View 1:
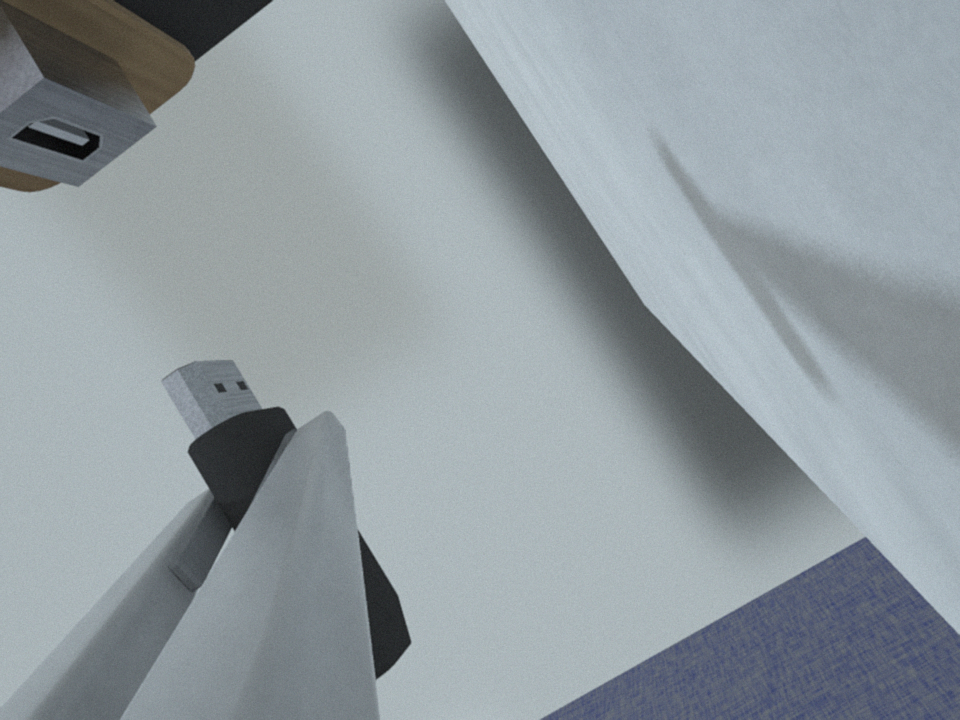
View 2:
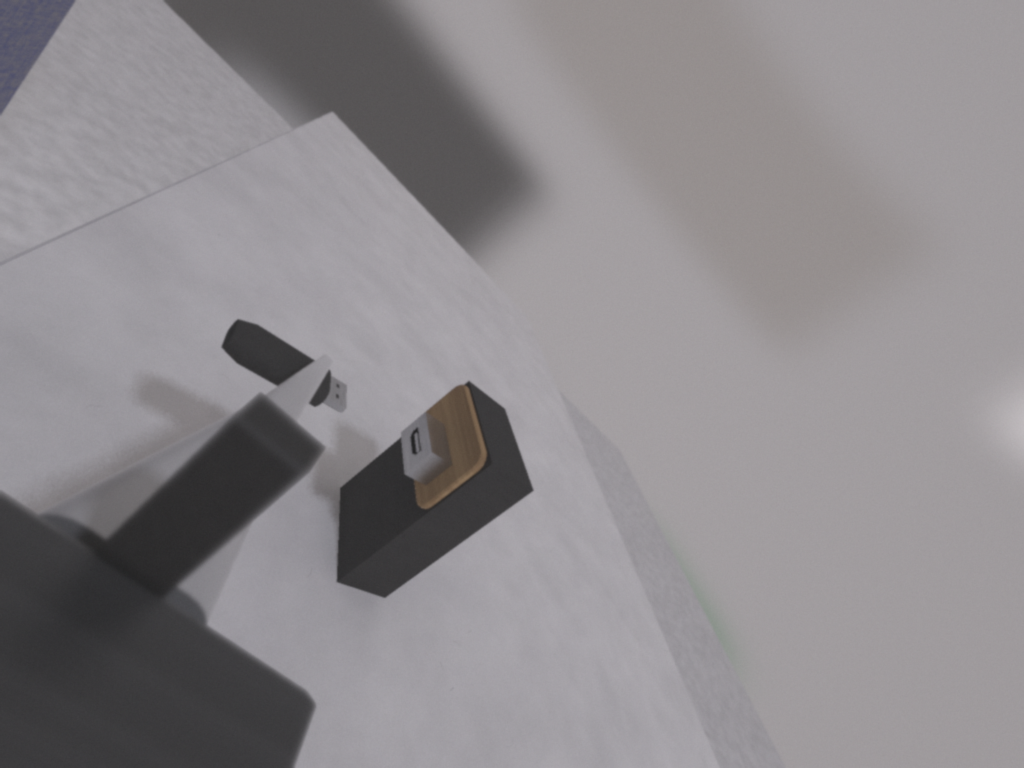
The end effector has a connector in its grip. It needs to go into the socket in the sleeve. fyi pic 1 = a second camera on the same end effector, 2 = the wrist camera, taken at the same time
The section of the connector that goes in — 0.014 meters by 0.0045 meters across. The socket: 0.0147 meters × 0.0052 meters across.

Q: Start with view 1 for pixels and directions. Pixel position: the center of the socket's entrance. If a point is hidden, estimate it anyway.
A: (63, 138)
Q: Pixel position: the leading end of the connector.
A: (201, 368)
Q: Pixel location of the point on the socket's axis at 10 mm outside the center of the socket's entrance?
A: (99, 199)
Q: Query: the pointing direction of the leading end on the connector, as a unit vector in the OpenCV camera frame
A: [-0.54, -0.84, 0.10]
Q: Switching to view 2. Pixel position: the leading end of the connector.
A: (343, 400)
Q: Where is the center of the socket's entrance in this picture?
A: (415, 441)
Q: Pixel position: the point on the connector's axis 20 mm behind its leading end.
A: (297, 372)
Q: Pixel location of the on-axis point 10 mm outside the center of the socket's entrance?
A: (397, 431)
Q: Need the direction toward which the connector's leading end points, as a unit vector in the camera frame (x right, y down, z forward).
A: [0.62, 0.51, 0.60]
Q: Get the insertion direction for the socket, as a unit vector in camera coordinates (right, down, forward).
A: [0.62, 0.52, 0.59]
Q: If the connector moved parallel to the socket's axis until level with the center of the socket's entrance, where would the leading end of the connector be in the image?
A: (414, 443)
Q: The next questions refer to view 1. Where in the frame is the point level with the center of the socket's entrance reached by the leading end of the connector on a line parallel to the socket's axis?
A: (61, 135)
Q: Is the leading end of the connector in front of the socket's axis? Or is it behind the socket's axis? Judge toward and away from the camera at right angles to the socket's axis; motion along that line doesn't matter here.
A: In front
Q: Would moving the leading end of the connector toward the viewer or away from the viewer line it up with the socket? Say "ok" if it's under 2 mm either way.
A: ok
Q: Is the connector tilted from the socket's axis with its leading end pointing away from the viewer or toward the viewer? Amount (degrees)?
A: 0 degrees
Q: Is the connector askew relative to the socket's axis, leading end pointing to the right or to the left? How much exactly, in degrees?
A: 0 degrees
